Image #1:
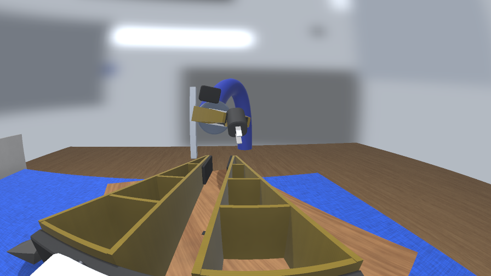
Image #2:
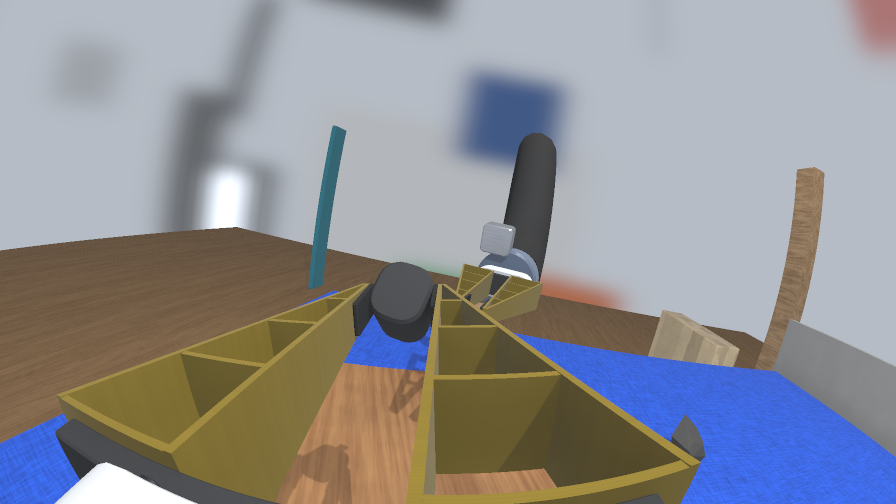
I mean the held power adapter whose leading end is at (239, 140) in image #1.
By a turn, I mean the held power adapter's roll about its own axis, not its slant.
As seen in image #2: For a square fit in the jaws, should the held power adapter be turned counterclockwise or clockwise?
counterclockwise
